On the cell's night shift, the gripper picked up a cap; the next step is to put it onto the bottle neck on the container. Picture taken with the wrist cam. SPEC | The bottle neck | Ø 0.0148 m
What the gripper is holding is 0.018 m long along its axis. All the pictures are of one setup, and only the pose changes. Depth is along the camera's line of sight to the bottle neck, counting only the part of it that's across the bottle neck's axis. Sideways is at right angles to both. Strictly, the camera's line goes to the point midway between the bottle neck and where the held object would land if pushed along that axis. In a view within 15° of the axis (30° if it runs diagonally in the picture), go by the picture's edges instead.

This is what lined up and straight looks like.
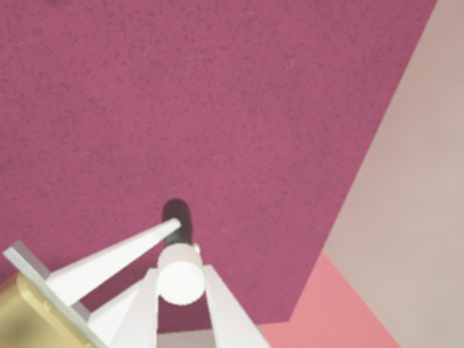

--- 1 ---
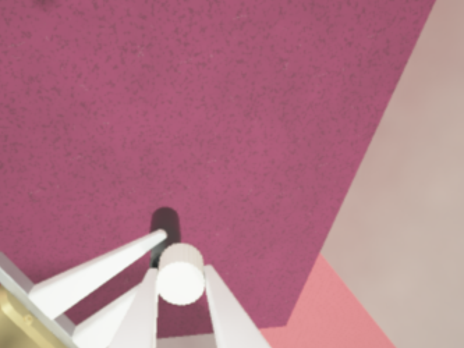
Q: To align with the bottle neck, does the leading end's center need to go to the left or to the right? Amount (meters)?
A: 0.0081 m left

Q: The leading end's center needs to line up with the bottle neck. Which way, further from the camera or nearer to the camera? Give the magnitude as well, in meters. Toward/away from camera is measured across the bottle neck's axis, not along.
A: 0.0035 m further
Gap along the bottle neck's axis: 0.0048 m

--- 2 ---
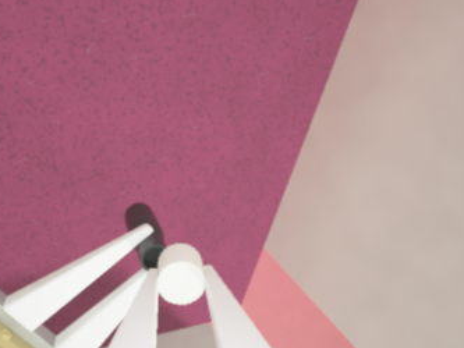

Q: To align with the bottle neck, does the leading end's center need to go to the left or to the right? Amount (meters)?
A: 0.0097 m left

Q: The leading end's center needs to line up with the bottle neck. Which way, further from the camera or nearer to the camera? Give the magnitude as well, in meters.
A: 0.0049 m nearer
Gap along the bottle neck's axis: 0.0047 m

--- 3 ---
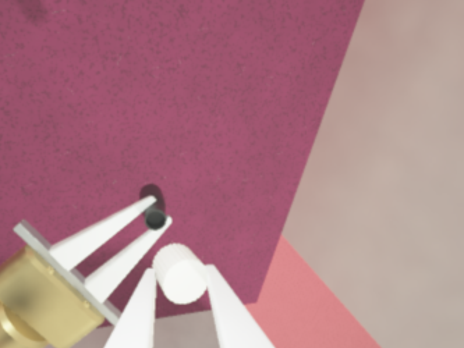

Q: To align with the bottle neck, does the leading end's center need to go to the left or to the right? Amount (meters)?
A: 0.0045 m left

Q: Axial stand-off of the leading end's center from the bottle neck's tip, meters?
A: Unclear from this far: probably 0.0570 to 0.0800 m. A closer look would settle it.

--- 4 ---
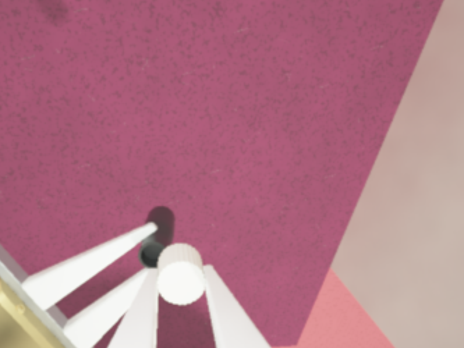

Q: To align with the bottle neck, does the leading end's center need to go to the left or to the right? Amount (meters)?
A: 0.0133 m left
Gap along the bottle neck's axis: 0.0077 m

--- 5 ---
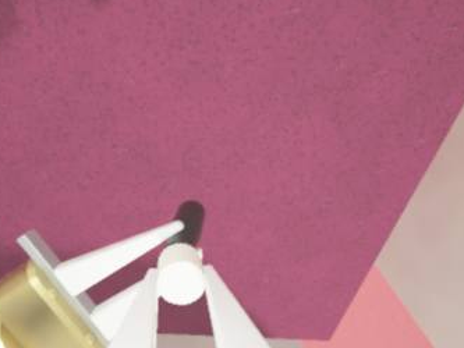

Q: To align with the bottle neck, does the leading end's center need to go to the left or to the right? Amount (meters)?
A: 0.0022 m left

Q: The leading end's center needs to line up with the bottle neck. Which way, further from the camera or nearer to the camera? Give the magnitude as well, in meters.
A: 0.0007 m further
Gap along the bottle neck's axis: 0.0079 m

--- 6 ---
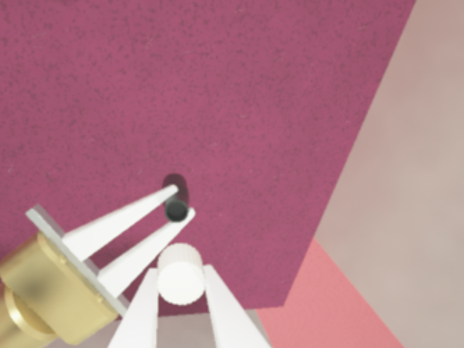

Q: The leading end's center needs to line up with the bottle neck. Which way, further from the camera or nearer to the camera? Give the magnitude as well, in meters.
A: 0.0100 m nearer
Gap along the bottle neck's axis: 0.0441 m

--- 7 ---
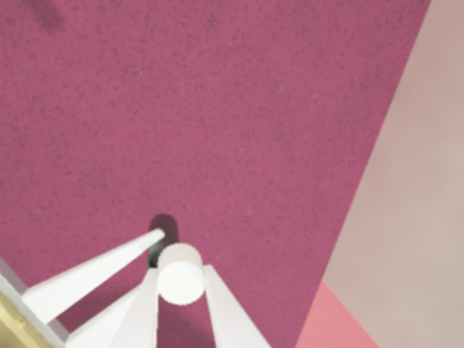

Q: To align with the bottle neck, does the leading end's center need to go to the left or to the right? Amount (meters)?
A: 0.0084 m left

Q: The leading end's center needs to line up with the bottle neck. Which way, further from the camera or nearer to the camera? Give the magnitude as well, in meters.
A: 0.0005 m further
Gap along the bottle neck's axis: 0.0020 m
